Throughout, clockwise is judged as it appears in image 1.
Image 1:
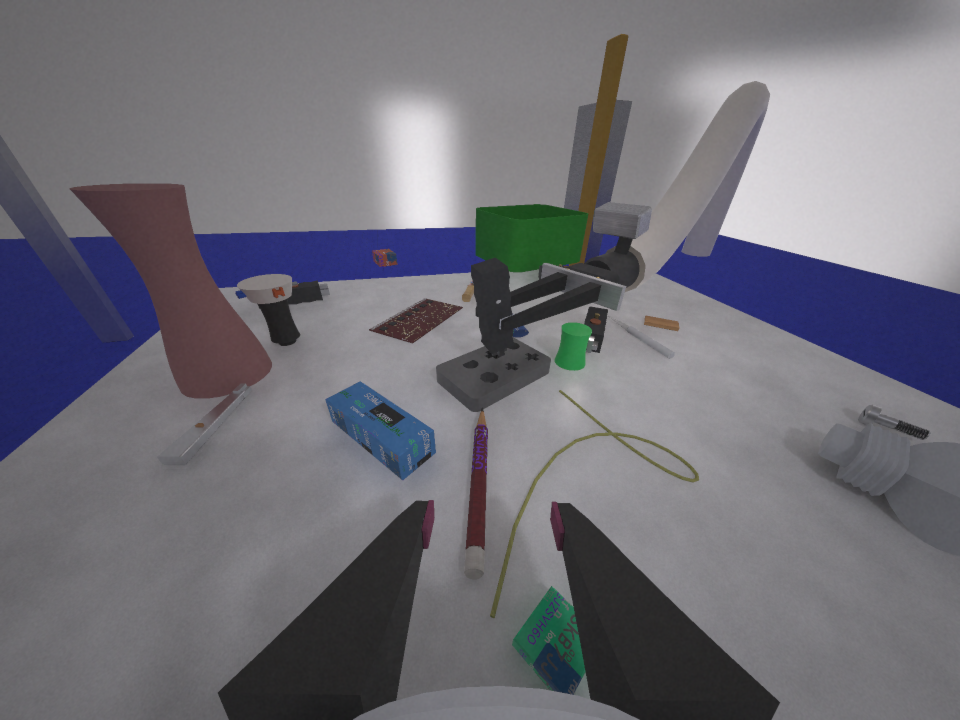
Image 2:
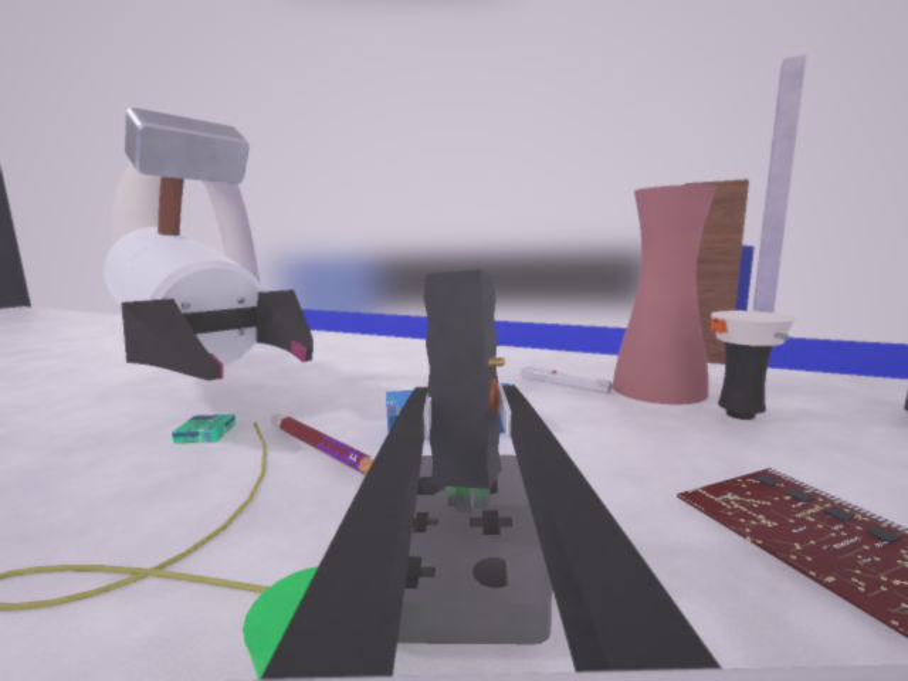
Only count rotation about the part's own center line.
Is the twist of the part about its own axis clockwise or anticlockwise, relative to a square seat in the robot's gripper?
Clockwise

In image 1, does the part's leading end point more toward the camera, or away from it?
Away
